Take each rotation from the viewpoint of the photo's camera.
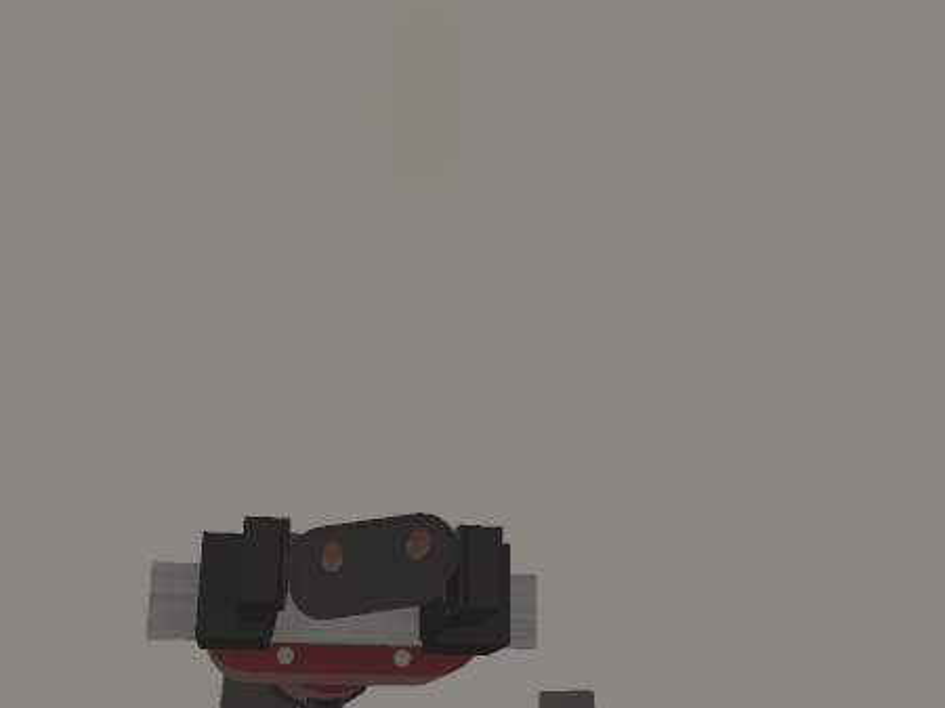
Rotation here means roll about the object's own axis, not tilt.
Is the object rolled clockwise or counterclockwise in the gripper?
counterclockwise
